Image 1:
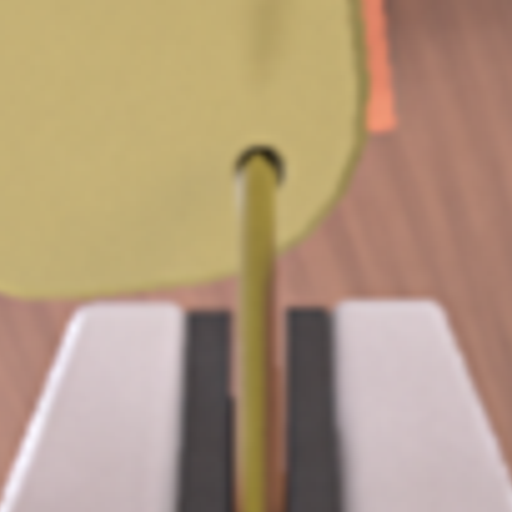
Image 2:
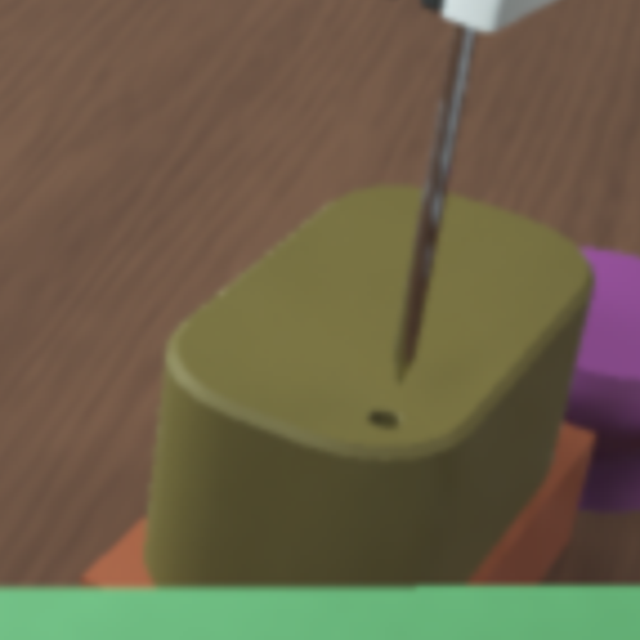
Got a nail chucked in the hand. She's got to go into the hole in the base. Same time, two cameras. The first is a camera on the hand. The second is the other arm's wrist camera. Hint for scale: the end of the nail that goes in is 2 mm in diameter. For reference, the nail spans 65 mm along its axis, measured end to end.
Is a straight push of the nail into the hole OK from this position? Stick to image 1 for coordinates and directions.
Not yet. Move the nail 2 mm away from the camera. Then push it straight in.
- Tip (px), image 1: (256, 156)
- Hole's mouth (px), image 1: (260, 170)
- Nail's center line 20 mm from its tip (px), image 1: (257, 319)
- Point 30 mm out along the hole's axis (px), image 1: (263, 429)
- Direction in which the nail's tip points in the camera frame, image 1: [0.03, -0.58, 0.82]
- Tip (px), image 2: (399, 383)
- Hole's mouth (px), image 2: (385, 418)
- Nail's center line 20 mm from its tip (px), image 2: (436, 183)
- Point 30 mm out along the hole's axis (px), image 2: (442, 111)
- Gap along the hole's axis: 3 mm
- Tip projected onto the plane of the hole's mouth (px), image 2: (394, 409)
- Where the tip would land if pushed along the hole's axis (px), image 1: (256, 137)

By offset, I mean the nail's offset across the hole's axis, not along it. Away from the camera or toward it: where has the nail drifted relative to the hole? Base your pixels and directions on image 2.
Away from it

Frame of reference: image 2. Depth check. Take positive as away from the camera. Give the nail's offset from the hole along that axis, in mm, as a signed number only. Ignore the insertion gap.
+2
